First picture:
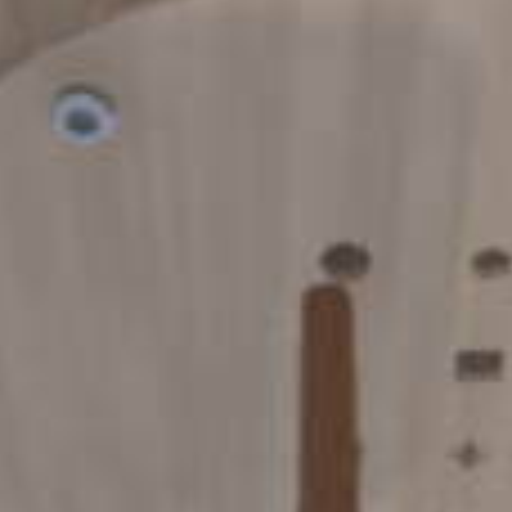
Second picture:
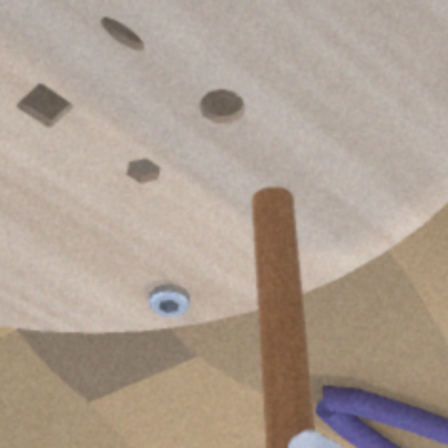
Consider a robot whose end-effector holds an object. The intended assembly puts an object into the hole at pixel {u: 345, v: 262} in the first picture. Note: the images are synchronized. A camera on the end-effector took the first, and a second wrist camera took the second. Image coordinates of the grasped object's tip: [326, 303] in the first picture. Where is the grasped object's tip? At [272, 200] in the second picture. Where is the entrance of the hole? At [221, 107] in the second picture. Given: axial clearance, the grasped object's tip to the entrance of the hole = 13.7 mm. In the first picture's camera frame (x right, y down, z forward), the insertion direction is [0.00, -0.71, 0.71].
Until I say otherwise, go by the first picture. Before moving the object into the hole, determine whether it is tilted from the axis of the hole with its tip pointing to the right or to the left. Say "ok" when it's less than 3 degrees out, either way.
ok

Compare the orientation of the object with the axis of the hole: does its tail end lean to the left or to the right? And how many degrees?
1 degree right

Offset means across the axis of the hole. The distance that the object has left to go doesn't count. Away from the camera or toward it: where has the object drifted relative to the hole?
Toward it

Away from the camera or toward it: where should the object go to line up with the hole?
Away from it

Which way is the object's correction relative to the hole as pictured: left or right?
Right

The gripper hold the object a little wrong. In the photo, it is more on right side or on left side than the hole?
Left side

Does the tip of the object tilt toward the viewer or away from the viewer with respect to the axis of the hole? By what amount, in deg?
5 degrees away

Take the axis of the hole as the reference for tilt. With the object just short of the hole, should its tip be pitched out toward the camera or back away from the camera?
Out toward the camera
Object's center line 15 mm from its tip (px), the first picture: [327, 407]
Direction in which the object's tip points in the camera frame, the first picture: [-0.01, -0.64, 0.77]
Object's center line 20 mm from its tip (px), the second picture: [282, 332]
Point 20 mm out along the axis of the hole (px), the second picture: [217, 216]
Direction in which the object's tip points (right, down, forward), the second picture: [-0.07, -0.77, 0.63]
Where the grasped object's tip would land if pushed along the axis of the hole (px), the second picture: [272, 128]
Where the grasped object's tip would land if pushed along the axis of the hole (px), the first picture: [327, 212]

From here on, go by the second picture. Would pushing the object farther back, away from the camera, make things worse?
Yes

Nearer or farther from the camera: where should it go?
nearer
